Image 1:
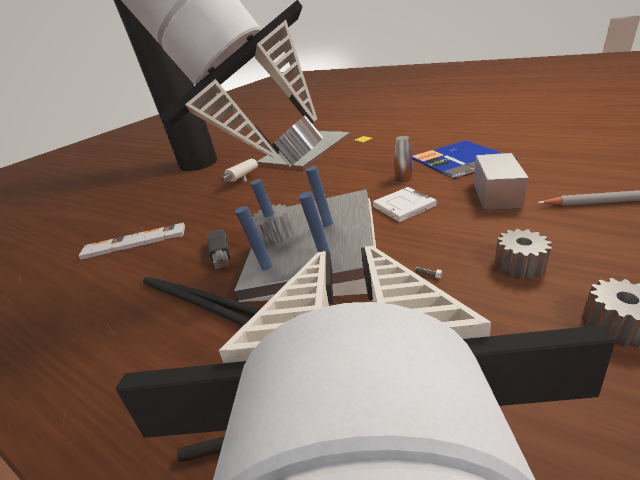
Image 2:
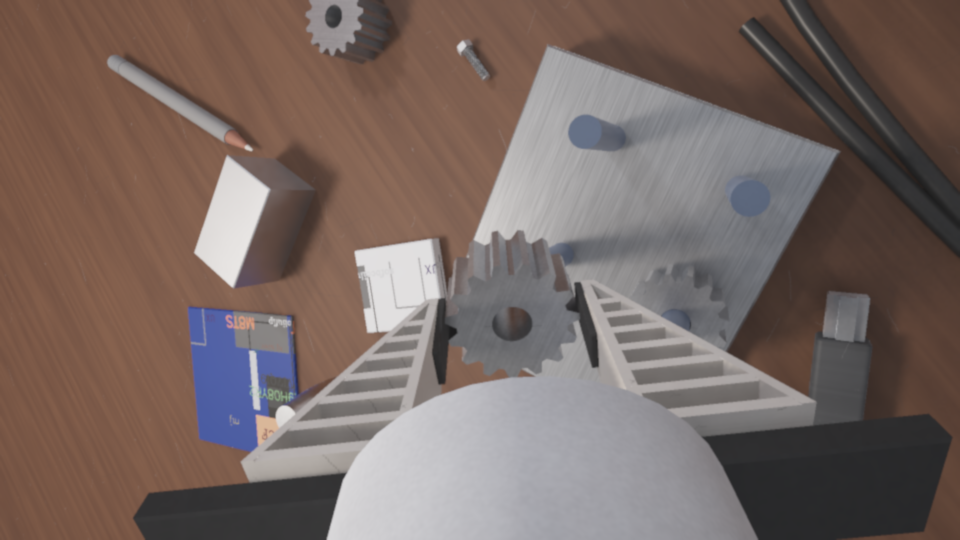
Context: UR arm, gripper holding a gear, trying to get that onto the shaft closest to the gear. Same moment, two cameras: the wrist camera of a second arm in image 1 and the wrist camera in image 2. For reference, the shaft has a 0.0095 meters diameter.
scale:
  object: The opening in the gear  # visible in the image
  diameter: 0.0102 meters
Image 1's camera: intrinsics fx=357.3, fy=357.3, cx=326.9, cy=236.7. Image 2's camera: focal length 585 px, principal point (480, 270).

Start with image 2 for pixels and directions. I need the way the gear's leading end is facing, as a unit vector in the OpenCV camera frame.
[0.00, -0.45, 0.89]
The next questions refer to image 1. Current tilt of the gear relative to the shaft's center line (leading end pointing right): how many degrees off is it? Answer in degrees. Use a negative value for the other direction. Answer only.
23
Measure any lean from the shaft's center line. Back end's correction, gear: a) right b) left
a
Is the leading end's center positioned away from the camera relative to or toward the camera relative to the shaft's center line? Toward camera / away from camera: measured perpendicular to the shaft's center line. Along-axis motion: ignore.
Toward
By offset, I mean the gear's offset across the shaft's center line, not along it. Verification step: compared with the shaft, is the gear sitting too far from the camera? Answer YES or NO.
NO
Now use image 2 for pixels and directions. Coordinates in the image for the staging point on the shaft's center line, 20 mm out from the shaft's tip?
(501, 293)
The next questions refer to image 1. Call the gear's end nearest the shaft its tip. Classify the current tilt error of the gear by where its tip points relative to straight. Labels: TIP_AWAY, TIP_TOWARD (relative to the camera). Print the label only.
TIP_TOWARD
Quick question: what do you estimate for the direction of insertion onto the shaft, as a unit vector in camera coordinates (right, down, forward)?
[0.26, 0.82, 0.51]
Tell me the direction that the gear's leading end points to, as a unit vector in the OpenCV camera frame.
[0.64, 0.72, 0.27]
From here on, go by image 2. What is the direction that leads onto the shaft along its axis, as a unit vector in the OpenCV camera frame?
[0.36, -0.17, 0.92]
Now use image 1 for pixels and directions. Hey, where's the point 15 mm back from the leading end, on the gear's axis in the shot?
(293, 136)
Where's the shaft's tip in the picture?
(311, 168)
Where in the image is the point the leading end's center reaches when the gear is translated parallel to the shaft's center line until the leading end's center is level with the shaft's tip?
(311, 169)
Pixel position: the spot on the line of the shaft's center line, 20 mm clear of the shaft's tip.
(303, 144)
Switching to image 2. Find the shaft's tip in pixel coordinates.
(522, 279)
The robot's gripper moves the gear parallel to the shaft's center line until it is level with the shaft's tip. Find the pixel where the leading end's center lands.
(523, 275)
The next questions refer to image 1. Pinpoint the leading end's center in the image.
(306, 152)
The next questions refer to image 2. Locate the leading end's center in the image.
(508, 284)
